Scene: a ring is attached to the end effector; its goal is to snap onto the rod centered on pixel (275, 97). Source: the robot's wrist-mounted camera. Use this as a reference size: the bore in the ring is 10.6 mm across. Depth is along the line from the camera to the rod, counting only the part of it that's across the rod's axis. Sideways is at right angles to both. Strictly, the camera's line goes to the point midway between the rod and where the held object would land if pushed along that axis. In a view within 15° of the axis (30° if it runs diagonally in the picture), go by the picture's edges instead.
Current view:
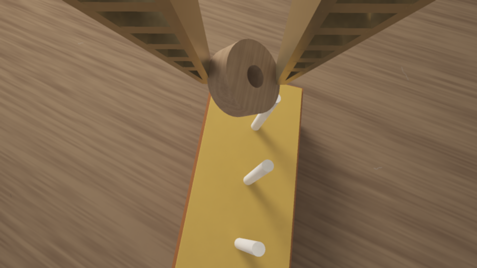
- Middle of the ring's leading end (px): (235, 83)
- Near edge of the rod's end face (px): (273, 102)
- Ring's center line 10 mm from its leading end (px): (248, 78)
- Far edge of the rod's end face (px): (277, 93)
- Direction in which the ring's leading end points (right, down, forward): [-0.66, 0.07, 0.75]
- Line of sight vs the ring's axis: 43 degrees
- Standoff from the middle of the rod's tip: 1.71 cm
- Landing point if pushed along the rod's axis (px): (229, 98)
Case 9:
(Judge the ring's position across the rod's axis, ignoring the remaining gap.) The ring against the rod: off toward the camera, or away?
toward the camera
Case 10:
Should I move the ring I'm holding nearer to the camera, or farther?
I should move it farther.
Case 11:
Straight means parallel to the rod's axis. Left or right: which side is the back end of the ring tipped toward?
Right
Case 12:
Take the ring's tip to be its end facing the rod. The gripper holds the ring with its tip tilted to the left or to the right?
The tip is tilted to the left.
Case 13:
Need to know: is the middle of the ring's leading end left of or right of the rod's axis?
Left
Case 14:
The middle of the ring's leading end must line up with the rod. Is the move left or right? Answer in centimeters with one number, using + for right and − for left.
2.28
